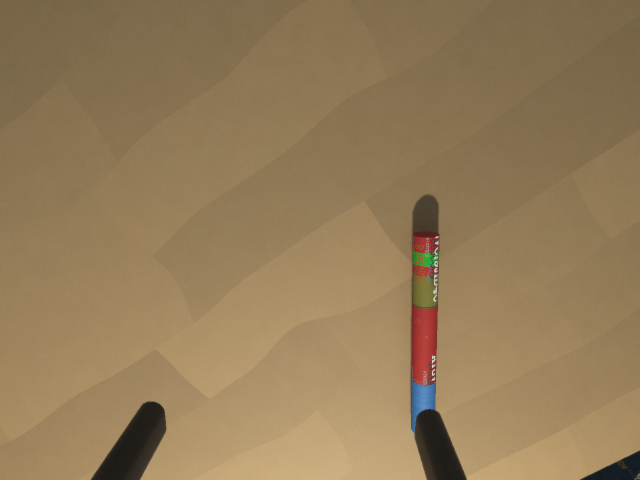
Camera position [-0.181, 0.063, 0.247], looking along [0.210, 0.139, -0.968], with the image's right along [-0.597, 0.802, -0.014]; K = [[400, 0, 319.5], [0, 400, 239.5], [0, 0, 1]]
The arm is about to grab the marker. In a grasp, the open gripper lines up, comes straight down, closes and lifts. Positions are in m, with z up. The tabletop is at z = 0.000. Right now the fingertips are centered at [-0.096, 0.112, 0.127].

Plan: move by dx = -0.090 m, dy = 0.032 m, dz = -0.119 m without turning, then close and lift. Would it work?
No
